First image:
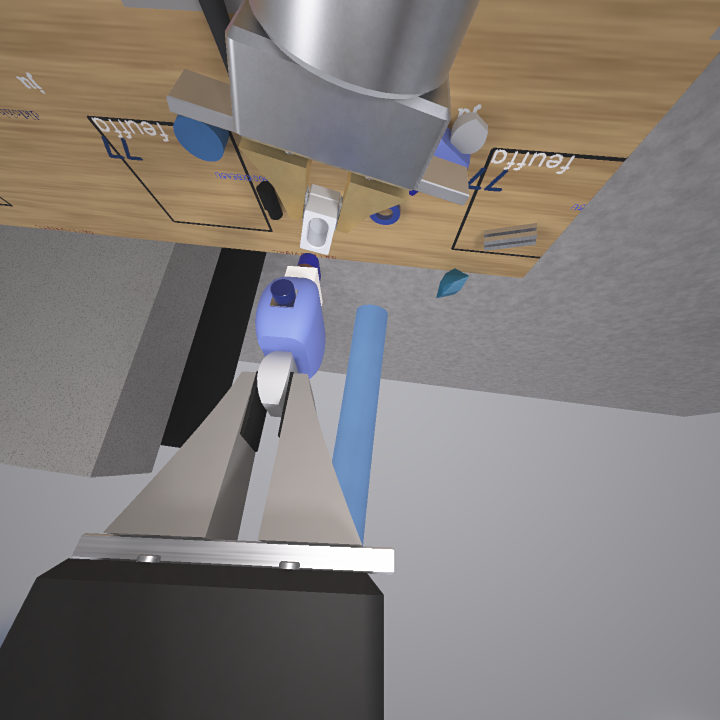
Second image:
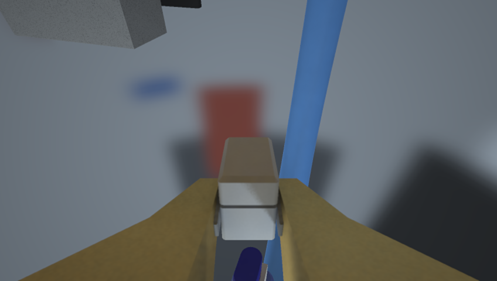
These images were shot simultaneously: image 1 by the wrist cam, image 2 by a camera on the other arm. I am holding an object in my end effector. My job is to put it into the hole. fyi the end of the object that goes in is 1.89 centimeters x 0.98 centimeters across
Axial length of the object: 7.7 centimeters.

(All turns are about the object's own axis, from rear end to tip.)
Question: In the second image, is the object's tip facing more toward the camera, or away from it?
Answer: Toward
